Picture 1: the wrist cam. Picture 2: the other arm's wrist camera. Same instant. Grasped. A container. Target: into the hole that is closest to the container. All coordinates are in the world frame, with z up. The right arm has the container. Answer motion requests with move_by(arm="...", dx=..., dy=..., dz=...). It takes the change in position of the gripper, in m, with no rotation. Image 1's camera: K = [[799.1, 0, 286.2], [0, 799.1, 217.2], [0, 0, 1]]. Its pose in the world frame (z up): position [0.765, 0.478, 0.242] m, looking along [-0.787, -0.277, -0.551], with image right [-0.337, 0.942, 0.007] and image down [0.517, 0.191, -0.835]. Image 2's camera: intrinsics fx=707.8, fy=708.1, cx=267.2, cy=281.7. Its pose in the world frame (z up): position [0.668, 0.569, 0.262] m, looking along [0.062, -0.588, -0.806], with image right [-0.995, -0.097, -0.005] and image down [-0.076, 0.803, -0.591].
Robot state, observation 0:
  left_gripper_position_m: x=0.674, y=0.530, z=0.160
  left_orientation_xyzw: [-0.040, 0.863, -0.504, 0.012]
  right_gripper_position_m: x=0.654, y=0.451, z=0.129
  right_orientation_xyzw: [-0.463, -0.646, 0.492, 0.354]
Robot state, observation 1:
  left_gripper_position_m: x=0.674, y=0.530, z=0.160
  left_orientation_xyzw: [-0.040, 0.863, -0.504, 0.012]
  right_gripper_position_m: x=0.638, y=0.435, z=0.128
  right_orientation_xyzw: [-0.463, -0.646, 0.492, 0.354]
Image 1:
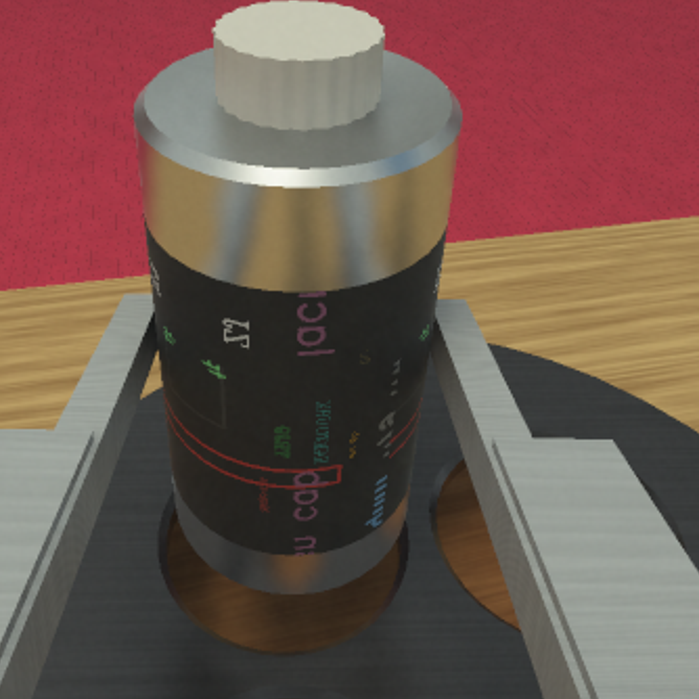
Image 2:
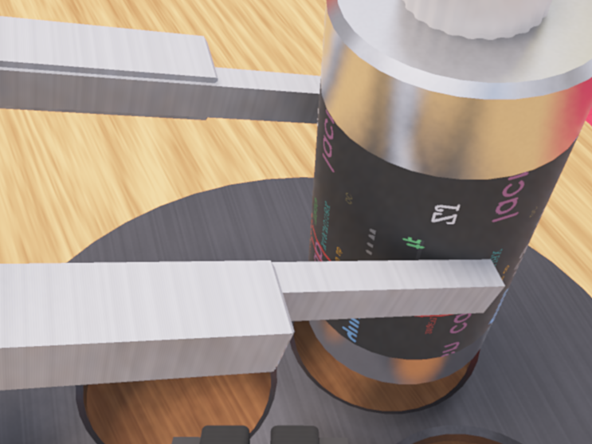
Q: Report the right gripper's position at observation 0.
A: x=0.654, y=0.451, z=0.129
